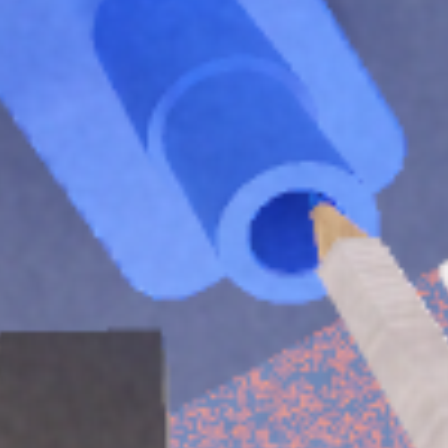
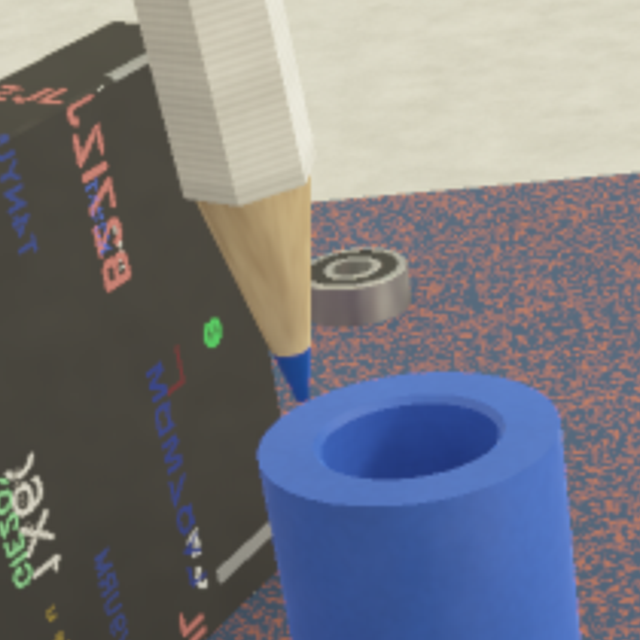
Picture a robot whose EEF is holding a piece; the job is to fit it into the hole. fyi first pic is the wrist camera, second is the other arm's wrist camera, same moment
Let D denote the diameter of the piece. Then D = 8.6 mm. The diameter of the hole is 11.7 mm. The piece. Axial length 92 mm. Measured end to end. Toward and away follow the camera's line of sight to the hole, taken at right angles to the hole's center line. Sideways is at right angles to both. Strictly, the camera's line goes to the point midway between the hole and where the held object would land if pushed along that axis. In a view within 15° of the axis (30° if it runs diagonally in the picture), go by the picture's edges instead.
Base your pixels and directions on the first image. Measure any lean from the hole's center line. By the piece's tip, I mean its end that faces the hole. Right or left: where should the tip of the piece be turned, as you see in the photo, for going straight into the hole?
left
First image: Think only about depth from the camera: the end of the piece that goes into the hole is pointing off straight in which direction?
Away from the camera
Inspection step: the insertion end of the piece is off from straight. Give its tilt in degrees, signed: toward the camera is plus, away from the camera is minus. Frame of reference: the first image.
-4°
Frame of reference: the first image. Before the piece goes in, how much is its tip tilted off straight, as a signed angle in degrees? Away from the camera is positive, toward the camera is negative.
+4°
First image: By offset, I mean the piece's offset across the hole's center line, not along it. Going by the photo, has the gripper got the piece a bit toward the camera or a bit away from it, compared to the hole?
A bit toward the camera, 5.5 mm.
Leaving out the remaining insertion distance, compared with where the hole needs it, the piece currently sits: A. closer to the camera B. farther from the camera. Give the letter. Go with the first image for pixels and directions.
A
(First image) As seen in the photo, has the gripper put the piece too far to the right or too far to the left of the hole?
It has put it too far to the right.
